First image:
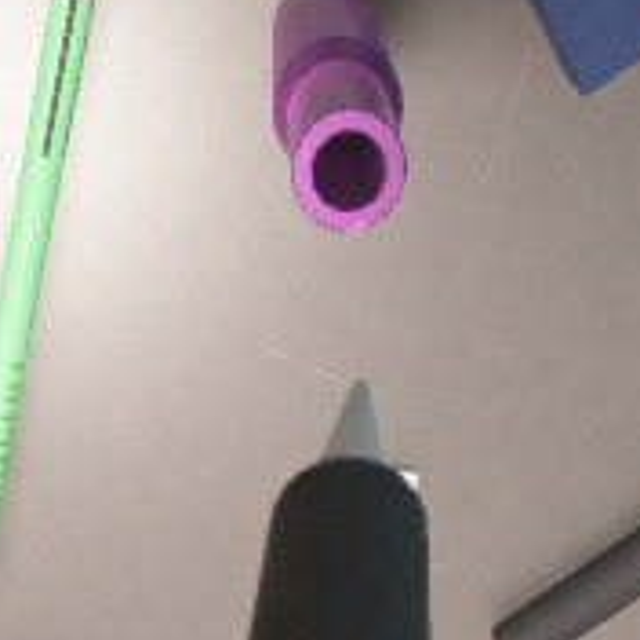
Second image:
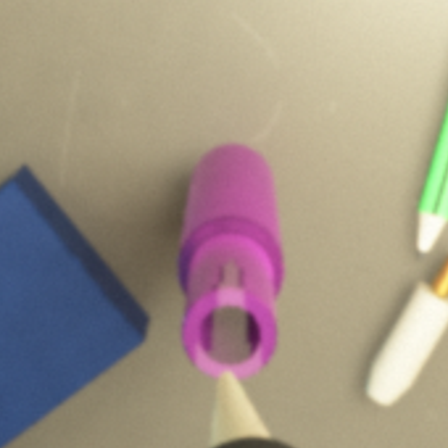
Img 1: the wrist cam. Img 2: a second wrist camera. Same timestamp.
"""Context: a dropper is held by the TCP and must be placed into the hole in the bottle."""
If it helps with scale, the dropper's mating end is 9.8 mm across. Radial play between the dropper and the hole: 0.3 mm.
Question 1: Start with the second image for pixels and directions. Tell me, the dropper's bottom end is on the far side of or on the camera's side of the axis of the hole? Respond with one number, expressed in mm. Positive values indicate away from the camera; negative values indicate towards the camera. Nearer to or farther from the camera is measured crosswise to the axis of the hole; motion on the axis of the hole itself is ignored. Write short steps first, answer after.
The second image: tip at (226,378), hole at (229,335)
The first image: tip at (360,388), hole at (348,171)
Let g be the gap along the axis, d the offset away from the second image's camera, and s the offset to the right in the second image
s ≈ -0.3 mm
In the second image it looks 5.4 mm out along the axis: 0.31 g + 0.95 d = 5.4
In the first image it looks 21.9 mm out along the axis: 0.22 g - 0.93 d - 0.3 s = 21.9
Solving: g = 51.8 mm, d = -11.2 mm
Answer: -11.2

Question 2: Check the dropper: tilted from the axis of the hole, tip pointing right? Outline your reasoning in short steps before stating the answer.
Tip at (226,378)
20 mm back along its center line: (238,438)
If it were straight, that would be at (224,439)
The difference has a component of 13.7 px right
At about 8.89 px/mm, that's 13.7 / 8.89 = 1.5 mm
Its rear end leans asin(1.5 / 20) = 4° that way, so its tip points left
Answer: no
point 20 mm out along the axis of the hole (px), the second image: (228,376)
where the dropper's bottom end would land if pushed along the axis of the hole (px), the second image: (229,269)
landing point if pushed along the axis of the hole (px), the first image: (341,255)
